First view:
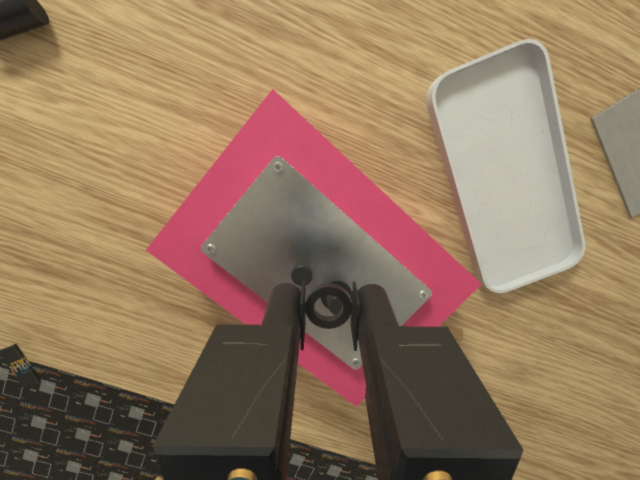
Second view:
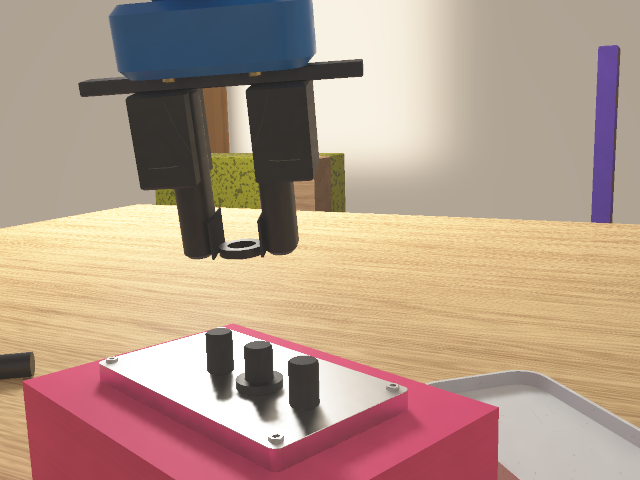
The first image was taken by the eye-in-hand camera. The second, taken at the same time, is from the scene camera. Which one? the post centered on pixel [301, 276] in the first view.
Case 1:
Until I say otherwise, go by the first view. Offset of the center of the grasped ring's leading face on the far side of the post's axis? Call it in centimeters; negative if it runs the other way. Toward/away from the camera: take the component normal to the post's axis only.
0.08

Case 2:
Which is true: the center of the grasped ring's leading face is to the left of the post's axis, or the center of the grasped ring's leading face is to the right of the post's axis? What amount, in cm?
Right, 1.27 cm

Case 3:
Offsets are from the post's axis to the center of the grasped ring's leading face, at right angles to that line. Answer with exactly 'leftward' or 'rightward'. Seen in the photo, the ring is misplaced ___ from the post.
rightward

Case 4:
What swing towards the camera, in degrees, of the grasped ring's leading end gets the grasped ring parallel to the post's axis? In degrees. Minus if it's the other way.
-4

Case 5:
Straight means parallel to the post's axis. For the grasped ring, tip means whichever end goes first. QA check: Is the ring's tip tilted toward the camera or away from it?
The tip is tilted 4° toward the camera.
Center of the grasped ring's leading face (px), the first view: [328, 303]
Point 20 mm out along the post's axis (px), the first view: [300, 289]
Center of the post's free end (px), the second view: [218, 331]
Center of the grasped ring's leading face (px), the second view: [242, 253]
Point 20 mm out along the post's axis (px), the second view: [216, 288]
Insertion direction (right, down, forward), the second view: [0.03, 0.98, 0.17]
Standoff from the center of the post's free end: 3.62 cm
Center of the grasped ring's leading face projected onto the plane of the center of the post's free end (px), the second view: [246, 331]
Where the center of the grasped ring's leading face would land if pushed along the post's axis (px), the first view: [324, 276]

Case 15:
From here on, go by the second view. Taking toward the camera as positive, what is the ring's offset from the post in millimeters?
3.1 mm

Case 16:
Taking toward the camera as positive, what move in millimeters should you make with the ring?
-3.1 mm
